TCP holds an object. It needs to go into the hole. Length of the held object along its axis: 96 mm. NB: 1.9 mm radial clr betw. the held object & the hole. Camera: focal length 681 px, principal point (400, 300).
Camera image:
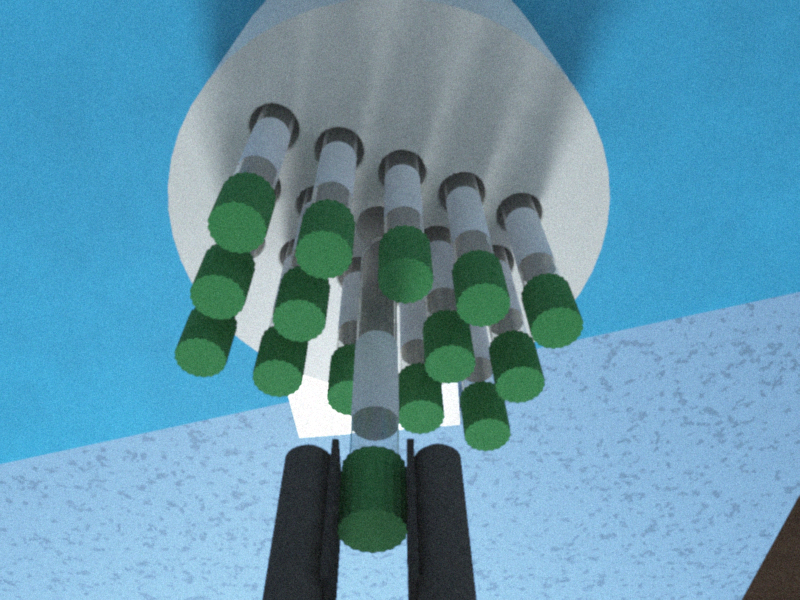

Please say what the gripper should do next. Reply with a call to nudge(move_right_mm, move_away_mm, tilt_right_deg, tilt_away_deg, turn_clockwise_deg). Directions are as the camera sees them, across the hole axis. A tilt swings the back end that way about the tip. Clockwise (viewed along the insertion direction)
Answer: nudge(0.0, -0.5, 0, 0, 0)

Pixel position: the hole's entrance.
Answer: (379, 227)

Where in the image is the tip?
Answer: (379, 240)

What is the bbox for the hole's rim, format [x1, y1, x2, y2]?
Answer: [356, 206, 402, 246]

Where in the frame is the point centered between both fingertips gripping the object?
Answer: (373, 470)

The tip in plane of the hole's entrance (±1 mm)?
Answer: no

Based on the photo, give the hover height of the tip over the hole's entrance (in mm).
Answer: 7

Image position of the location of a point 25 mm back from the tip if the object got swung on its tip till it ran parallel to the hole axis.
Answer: (377, 291)

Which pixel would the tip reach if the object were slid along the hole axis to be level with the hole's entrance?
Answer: (379, 228)
